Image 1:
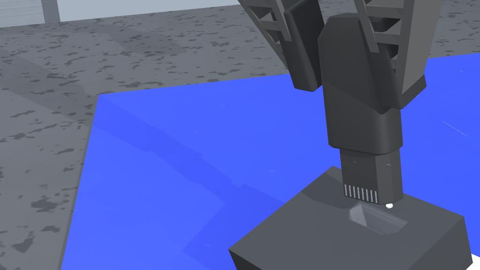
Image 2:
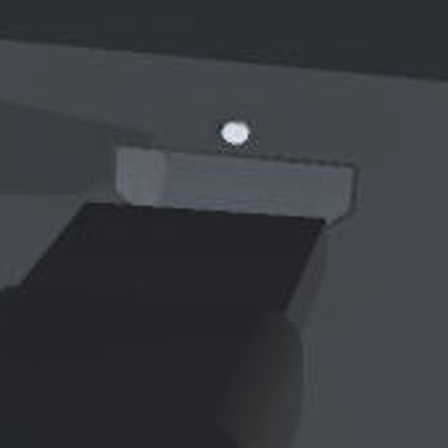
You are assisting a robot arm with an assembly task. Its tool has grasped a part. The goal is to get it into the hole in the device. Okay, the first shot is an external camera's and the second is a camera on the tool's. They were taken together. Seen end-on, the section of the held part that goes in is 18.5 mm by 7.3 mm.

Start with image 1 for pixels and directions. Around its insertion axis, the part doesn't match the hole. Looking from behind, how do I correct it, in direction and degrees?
Clockwise by 5°
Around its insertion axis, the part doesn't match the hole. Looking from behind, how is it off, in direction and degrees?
Counter-clockwise by 5°
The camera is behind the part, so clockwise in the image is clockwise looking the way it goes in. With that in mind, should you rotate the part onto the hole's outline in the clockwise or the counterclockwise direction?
Rotate it in the clockwise direction.
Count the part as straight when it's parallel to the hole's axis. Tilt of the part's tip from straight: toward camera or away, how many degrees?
Toward, 16°
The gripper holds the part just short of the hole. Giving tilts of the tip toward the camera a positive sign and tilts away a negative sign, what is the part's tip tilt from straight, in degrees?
+16°
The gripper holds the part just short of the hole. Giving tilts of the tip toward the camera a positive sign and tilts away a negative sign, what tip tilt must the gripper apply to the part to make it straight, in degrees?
-16°
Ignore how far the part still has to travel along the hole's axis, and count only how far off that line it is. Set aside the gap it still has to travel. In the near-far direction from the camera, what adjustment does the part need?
Move it nearer the camera.
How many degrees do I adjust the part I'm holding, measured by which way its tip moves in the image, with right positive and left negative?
10°
